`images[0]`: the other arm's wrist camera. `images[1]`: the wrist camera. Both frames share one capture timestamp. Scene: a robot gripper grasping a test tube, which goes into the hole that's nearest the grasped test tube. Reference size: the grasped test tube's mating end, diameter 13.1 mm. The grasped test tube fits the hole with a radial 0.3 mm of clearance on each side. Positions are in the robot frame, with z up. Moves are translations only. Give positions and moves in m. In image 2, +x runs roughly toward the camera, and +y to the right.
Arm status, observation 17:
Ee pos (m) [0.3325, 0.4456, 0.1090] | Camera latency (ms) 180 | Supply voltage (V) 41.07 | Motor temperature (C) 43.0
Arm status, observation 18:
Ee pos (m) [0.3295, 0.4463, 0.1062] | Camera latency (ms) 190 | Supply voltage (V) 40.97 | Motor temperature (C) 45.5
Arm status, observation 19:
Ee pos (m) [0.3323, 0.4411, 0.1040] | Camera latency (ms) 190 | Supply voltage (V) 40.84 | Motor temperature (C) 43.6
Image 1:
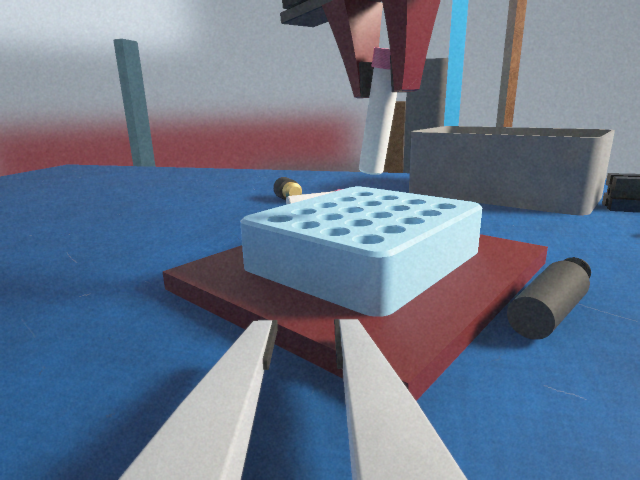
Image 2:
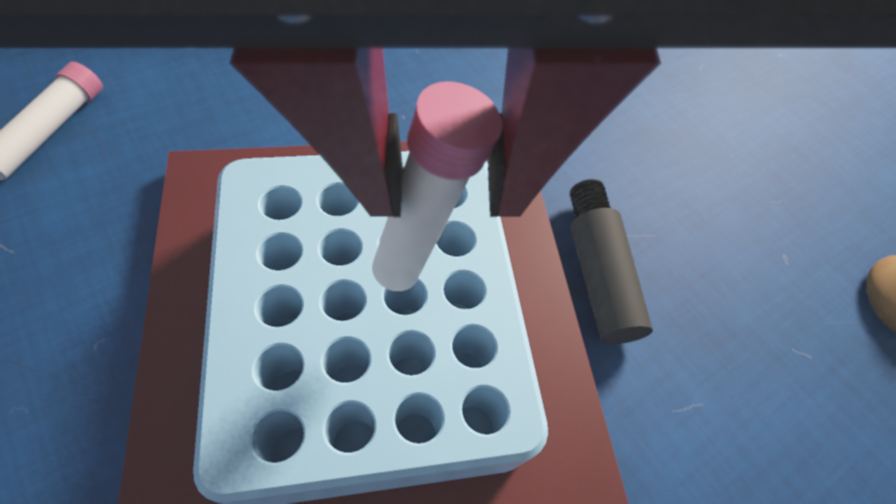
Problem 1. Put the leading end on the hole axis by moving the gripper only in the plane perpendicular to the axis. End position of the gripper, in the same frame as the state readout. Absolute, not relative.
[0.3284, 0.4448, 0.1040]
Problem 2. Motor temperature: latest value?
43.6 C
